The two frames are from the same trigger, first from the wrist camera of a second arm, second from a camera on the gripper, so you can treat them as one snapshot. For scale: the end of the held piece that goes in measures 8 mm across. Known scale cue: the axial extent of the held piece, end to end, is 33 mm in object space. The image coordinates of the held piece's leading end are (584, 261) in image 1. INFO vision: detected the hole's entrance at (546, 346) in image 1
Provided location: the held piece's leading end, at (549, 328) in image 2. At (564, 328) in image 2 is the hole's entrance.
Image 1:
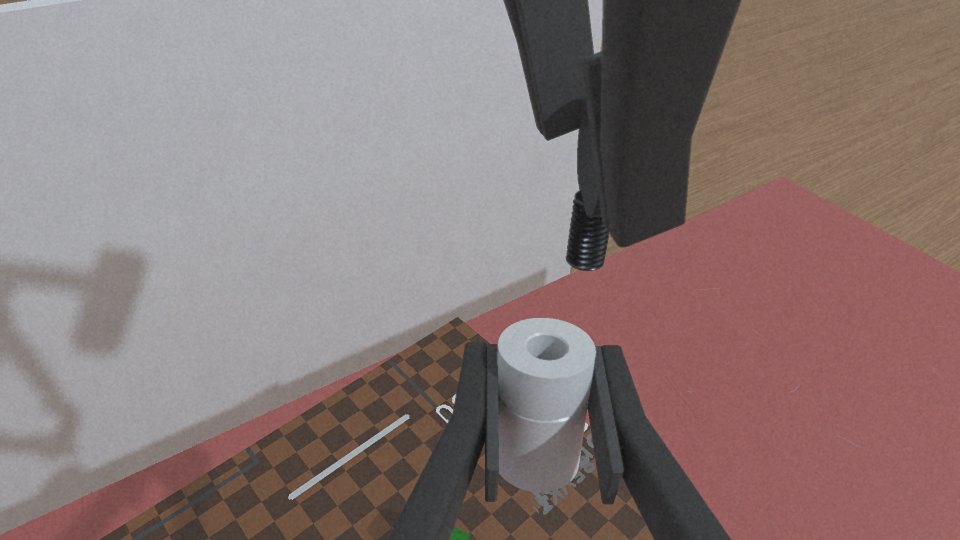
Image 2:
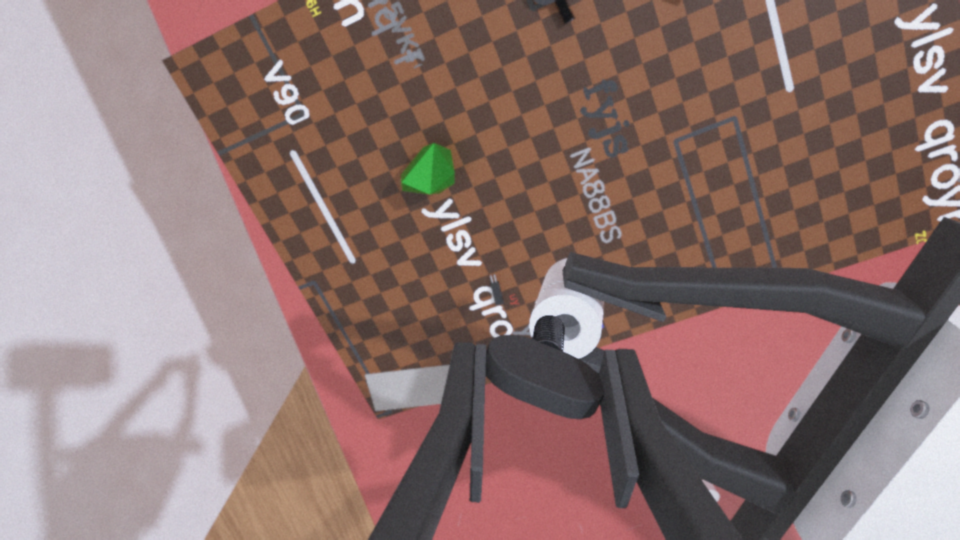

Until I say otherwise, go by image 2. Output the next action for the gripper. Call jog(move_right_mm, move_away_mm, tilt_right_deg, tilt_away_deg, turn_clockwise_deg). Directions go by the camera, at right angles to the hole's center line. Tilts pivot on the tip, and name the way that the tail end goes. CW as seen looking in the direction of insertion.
jog(4.0, 7.5, -4, 0, 0)
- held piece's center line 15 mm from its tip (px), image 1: (595, 194)
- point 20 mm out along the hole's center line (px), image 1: (554, 263)
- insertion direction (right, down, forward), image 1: [-0.02, 0.86, 0.51]
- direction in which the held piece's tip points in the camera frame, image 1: [-0.04, 0.82, 0.57]
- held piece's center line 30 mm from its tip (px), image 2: (541, 389)
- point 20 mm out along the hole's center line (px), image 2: (557, 361)
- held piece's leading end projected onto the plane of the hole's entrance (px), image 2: (557, 301)
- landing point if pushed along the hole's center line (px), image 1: (575, 331)
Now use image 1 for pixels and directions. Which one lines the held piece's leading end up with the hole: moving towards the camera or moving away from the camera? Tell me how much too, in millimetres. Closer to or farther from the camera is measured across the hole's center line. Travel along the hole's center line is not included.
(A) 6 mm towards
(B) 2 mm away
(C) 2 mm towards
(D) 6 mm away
A
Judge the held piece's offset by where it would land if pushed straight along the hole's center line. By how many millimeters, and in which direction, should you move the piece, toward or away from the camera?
6 mm toward the camera
